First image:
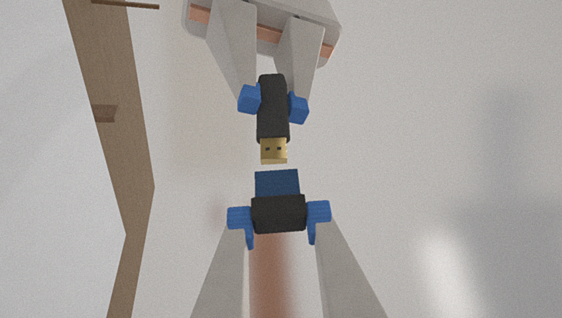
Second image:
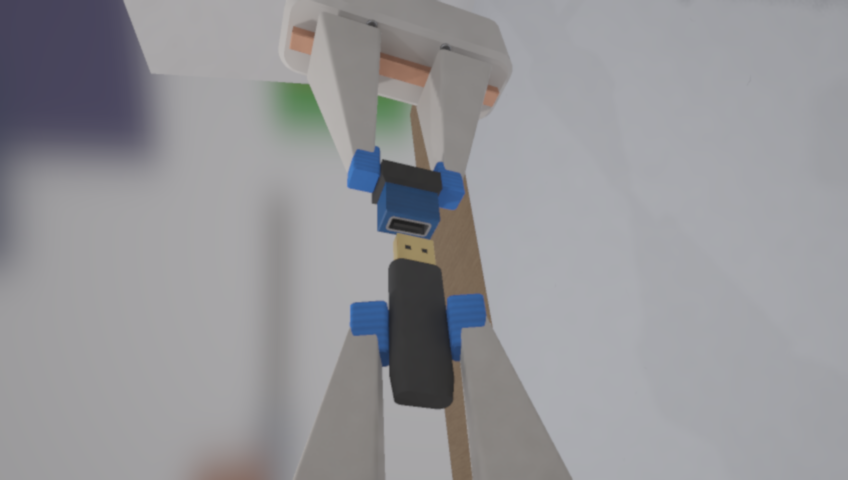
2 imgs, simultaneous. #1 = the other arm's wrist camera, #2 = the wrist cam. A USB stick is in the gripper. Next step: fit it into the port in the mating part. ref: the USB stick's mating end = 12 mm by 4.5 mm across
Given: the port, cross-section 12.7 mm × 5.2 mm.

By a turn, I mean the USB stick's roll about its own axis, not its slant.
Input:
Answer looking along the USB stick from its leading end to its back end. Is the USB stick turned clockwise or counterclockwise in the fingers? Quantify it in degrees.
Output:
counterclockwise, 22°
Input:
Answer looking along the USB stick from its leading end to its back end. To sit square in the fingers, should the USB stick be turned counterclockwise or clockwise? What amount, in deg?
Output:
clockwise, 22°
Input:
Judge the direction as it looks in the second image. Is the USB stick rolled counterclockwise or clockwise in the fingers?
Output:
clockwise
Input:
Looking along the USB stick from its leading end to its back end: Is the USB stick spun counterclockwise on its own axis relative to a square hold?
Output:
yes
